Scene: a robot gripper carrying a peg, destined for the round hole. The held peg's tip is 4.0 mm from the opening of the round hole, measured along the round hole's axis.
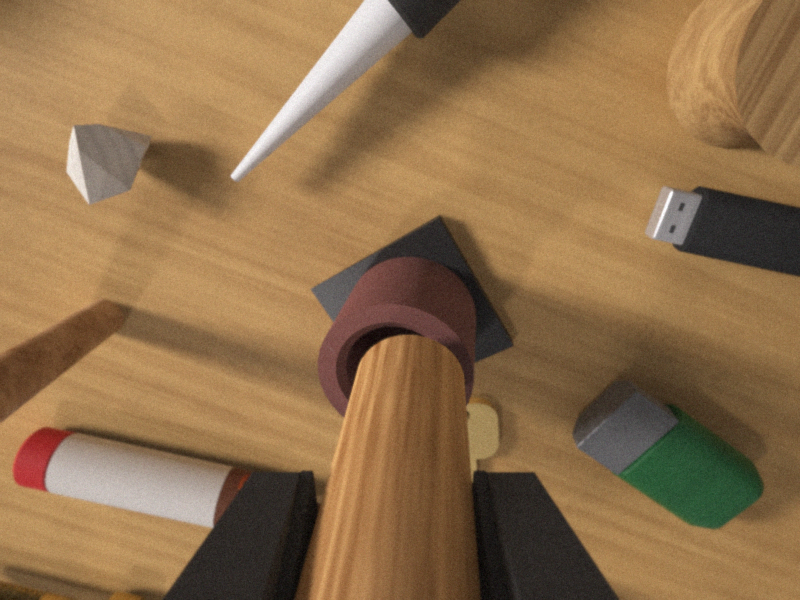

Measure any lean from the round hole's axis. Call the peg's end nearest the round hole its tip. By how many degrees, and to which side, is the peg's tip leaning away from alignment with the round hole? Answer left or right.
4.2 degrees, left
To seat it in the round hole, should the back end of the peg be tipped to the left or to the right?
left
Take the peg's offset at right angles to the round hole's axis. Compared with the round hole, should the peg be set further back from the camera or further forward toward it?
Further back
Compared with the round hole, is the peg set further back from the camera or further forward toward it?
Further forward
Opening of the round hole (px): (394, 375)
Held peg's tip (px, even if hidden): (410, 377)
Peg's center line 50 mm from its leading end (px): (390, 581)
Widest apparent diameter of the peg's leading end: 88 px
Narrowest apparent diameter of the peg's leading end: 74 px
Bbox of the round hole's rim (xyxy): [344, 330, 445, 418]
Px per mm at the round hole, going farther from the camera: 3.6
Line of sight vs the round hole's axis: 33.9 deg
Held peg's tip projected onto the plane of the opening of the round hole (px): (412, 367)
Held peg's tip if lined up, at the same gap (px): (391, 385)
